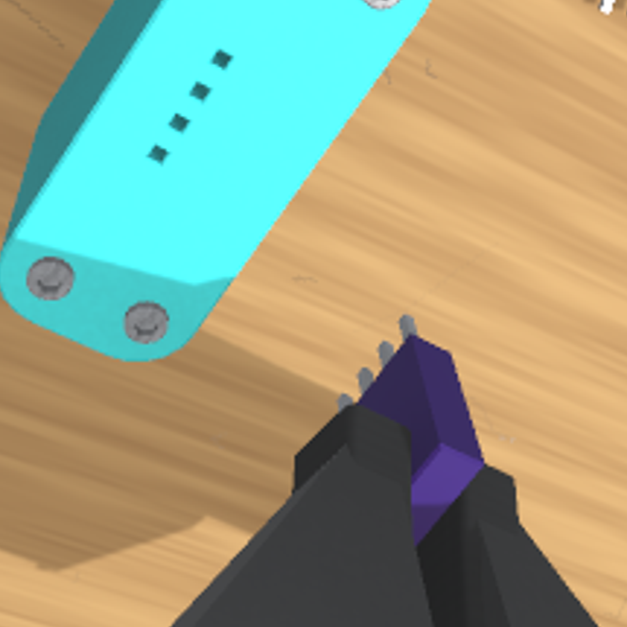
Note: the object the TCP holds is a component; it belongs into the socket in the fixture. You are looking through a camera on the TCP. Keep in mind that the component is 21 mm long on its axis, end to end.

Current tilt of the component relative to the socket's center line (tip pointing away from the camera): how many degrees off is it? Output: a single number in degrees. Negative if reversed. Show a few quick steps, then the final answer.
Tip at (374, 359)
10 mm back along its center line: (389, 427)
If it were straight, that would be at (388, 427)
The difference has a component of 0.4 px farther from the camera
At about 8.92 px/mm, that's 0.4 / 8.92 = 0.0 mm
Its rear end leans asin(0.0 / 10) = 0° that way
So: 0
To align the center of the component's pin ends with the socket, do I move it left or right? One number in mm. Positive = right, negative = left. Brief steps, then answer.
Tip at (374, 359), socket at (189, 108)
Gap along the axis ≈ 1.1 mm
Pushed straight in, it lands at (373, 352)
Its miss has a component of 154.8 px right
Scale that way ≈ 11.0 px/mm
Offset = 154.8 / 11.0 = 14.1 mm
So: -14.1
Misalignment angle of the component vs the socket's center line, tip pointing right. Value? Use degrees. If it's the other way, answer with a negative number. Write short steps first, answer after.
Tip at (374, 359)
10 mm back along its center line: (389, 427)
If it were straight, that would be at (388, 427)
The difference has a component of 0.6 px right
At about 11.26 px/mm, that's 0.6 / 11.26 = 0.1 mm
Its rear end leans asin(0.1 / 10) = 1° that way, so its tip points left
So: -1
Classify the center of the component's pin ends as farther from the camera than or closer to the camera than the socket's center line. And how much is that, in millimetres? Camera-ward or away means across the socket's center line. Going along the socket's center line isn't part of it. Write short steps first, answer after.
Tip at (374, 359), socket at (189, 108)
Gap along the axis ≈ 1.1 mm
Pushed straight in, it lands at (373, 352)
Its miss has a component of 264.0 px farther from the camera
Scale that way ≈ 9.42 px/mm
Offset = 264.0 / 9.42 = 28.0 mm
So: farther, 28.0 mm
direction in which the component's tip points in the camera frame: [-0.16, -0.41, 0.90]
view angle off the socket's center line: 25°
